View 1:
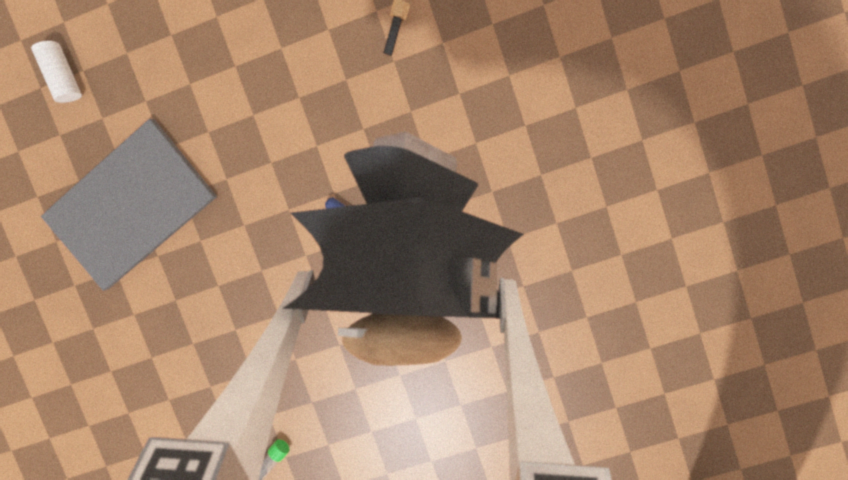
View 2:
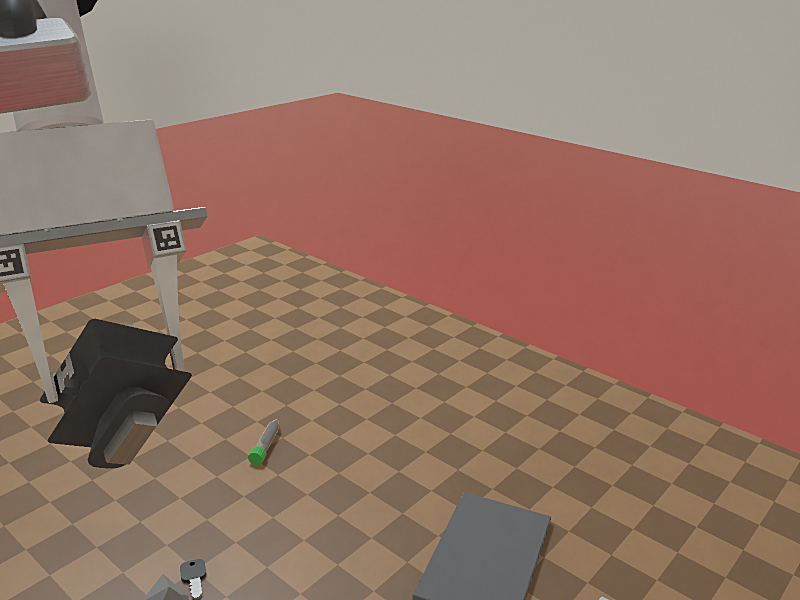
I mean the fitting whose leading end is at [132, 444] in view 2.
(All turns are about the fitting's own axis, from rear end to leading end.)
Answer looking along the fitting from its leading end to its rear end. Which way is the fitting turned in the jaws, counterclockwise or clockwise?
Clockwise

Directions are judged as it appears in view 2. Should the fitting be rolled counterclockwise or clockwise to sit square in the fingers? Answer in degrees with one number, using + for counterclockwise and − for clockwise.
+31.7

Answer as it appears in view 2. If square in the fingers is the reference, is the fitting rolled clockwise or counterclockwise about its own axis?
Clockwise

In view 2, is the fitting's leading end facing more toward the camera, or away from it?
Toward

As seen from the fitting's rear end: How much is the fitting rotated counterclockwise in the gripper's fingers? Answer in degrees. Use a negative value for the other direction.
+31.7
